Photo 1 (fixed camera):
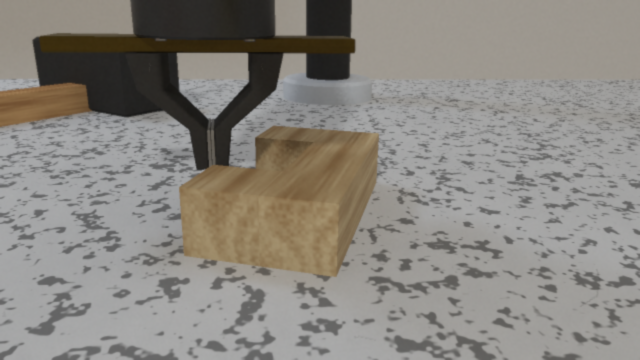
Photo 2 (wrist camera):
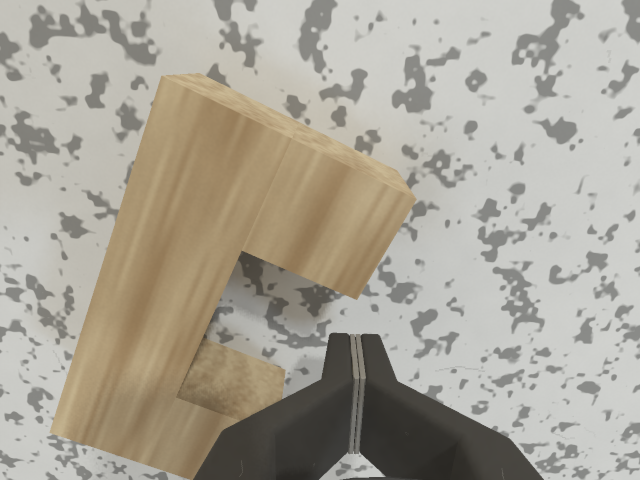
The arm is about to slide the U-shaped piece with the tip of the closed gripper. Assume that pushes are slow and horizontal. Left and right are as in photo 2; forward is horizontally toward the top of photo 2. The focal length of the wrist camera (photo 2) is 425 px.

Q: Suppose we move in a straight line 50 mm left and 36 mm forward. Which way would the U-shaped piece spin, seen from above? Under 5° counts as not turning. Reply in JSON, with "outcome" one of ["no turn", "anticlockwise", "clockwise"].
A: {"outcome": "anticlockwise"}

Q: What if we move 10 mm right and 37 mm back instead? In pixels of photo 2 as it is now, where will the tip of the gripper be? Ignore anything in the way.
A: (380, 468)

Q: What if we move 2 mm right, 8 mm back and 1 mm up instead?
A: (357, 396)
